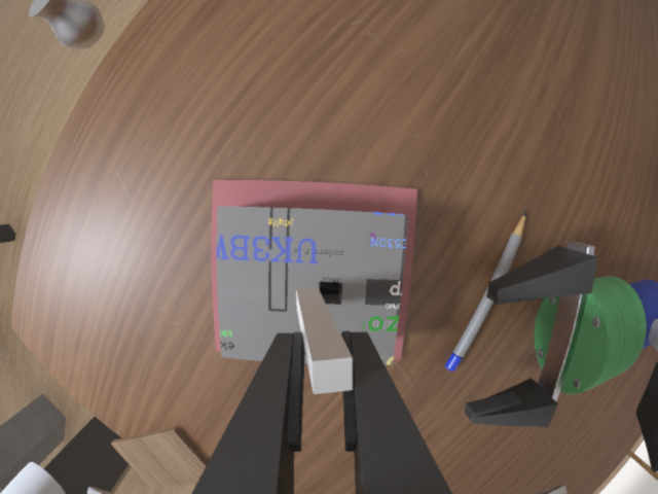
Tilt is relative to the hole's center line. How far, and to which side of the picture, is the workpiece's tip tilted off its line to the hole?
7° to the left
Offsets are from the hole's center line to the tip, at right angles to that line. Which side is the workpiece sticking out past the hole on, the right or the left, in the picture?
left
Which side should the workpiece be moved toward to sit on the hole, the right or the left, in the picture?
right
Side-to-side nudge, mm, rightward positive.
9.3 mm
